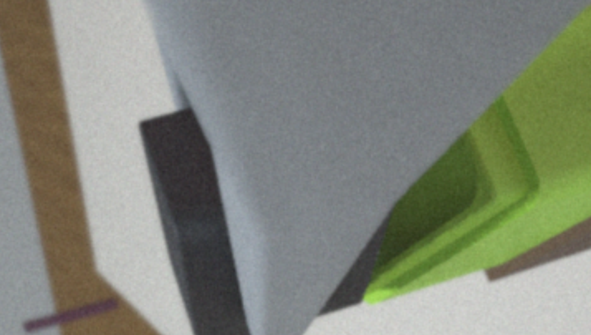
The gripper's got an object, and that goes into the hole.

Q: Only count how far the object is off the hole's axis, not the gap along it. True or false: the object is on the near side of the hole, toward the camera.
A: True
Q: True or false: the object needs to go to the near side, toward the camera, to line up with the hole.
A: False
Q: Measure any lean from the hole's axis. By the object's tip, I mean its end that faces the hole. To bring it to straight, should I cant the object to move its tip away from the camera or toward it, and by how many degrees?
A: Tip away from the camera, 16.6°
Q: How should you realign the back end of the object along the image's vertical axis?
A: Tilt it up
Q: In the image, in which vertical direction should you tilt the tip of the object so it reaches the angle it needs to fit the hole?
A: Down
